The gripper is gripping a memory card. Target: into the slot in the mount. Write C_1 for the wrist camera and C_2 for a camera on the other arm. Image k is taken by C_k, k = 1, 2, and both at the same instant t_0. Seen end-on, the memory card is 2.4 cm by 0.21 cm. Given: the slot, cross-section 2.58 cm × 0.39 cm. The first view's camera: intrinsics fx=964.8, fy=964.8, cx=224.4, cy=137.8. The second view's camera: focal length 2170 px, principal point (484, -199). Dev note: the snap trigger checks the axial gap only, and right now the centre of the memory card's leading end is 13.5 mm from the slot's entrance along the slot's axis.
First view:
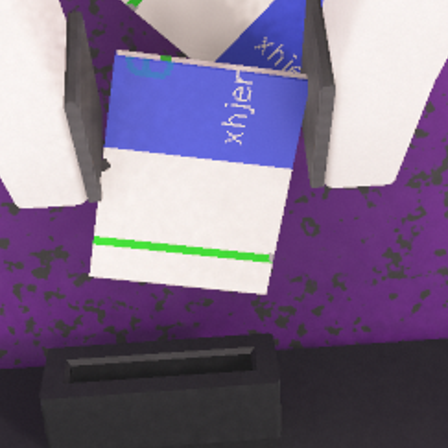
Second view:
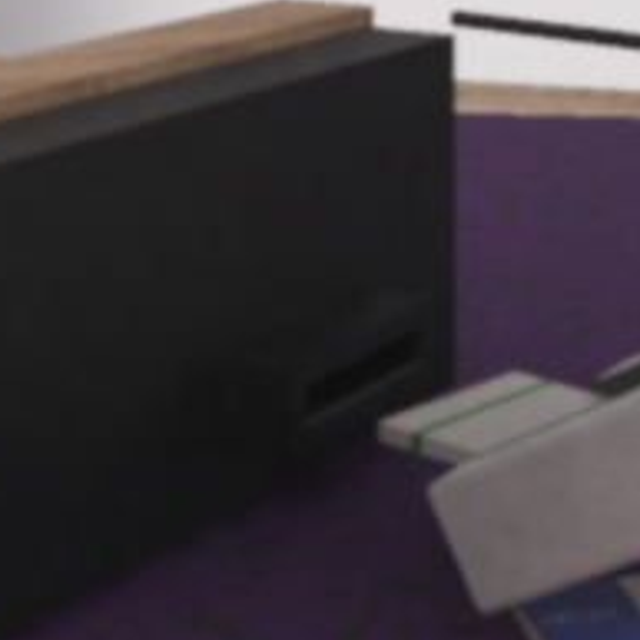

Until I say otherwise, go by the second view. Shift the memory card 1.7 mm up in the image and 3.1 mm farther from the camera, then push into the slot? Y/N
No. Swing the memory card's back end 4.2 deg up in the image and 10.9 deg farther from the camera, pivoting on its leading end. Then make that move, and guide it straight in.
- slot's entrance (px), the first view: (160, 364)
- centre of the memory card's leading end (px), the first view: (178, 282)
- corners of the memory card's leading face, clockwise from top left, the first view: (90, 268), (264, 286), (265, 295), (89, 277)
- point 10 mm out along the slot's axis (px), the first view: (154, 306)
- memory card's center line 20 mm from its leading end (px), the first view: (199, 151)
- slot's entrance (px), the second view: (367, 374)
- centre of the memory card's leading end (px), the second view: (448, 404)
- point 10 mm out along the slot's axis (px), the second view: (437, 387)
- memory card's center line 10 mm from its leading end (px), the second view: (512, 423)
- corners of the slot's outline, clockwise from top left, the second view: (309, 388), (421, 331), (421, 361), (309, 420)
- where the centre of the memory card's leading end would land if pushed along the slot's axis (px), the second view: (352, 386)
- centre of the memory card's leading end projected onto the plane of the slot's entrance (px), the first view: (184, 360)
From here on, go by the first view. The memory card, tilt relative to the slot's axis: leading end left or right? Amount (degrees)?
11.6 deg left
